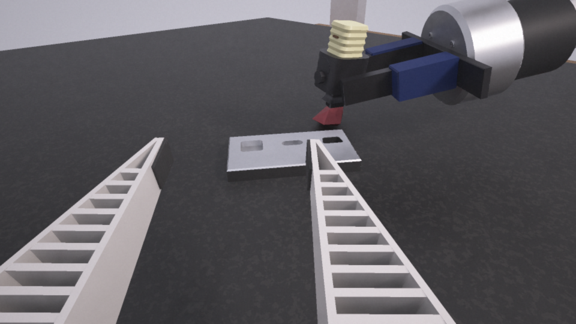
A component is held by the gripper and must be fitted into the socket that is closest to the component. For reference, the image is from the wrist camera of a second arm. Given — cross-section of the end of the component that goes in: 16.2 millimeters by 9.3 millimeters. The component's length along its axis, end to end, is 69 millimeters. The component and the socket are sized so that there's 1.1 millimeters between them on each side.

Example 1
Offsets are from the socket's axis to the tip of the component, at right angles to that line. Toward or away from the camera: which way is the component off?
Away from the camera
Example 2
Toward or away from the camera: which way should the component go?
Toward the camera
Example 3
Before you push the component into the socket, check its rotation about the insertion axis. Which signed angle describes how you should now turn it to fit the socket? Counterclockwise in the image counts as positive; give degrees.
-22°
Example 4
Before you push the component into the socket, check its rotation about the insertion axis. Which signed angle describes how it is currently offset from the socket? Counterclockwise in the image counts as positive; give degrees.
+22°
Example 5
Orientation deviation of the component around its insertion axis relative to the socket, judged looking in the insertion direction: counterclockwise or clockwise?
counterclockwise
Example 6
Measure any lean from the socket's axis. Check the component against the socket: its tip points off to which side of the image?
Left
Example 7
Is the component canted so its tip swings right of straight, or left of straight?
Left
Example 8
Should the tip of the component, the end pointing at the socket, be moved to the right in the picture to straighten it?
Yes
